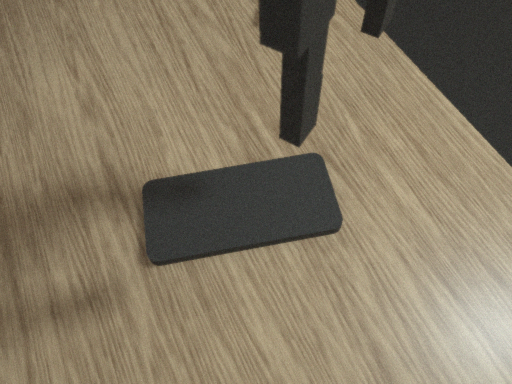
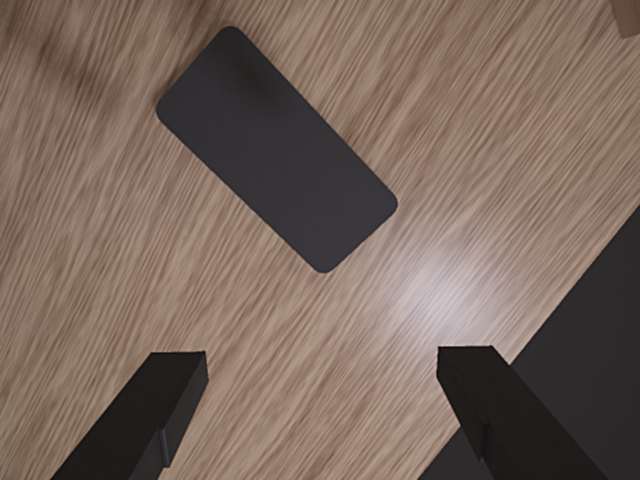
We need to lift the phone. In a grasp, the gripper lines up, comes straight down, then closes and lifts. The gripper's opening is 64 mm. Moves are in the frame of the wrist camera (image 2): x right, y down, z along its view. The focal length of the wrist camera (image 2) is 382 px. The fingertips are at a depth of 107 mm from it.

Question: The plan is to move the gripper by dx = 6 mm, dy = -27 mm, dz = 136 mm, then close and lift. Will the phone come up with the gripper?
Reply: No.

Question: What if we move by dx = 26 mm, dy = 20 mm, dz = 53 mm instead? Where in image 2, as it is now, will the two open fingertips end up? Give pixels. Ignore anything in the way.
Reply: [307, 373] and [460, 370]

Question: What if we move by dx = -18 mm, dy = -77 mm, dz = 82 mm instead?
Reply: [220, 155] and [349, 153]

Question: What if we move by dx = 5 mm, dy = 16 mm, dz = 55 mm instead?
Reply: [256, 361] and [407, 358]

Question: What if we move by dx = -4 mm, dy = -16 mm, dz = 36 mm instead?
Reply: [224, 292] and [395, 288]

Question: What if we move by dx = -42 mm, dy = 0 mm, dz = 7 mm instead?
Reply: [73, 358] and [288, 354]

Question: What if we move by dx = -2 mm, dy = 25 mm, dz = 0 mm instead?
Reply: [201, 453] and [429, 449]

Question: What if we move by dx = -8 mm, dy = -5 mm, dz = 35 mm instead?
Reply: [214, 322] and [386, 318]
